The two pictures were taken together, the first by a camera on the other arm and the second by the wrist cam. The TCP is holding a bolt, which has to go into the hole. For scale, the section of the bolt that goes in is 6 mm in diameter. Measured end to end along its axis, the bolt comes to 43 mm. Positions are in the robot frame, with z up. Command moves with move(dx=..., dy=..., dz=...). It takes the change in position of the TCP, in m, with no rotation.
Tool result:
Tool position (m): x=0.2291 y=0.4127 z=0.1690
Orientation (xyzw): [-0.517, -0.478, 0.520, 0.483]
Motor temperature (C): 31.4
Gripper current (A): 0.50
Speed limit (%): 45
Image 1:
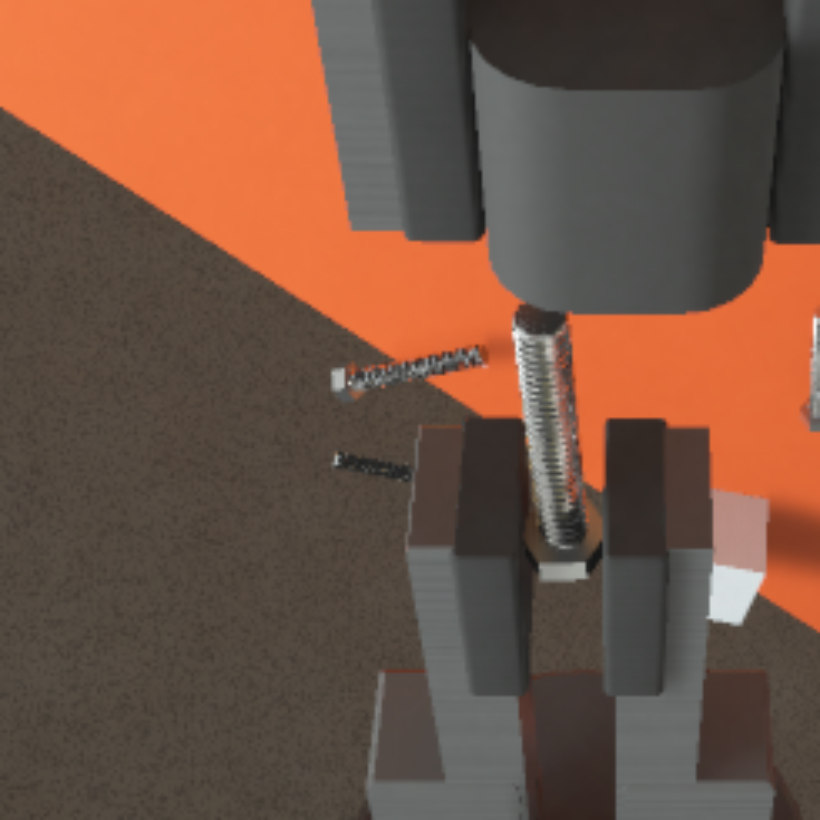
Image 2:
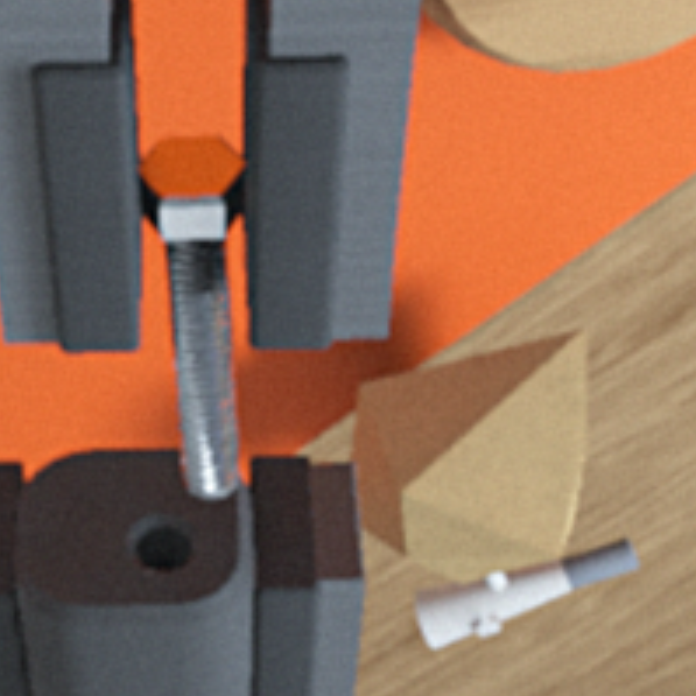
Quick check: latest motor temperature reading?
31.4 C
